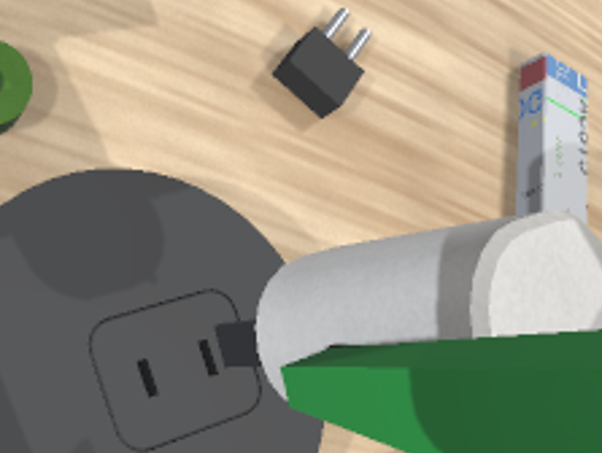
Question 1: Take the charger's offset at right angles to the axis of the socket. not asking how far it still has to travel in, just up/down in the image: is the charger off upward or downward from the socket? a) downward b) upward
b
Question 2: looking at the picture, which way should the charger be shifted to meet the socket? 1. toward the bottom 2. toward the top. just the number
1
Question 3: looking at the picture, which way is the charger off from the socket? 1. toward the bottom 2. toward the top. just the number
2
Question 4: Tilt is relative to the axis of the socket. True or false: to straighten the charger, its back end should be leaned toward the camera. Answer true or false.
true
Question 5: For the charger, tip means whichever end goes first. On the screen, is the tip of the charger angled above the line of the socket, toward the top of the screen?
Yes
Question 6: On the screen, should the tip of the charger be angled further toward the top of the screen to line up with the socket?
No
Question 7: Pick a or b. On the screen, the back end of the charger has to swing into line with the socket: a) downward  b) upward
b
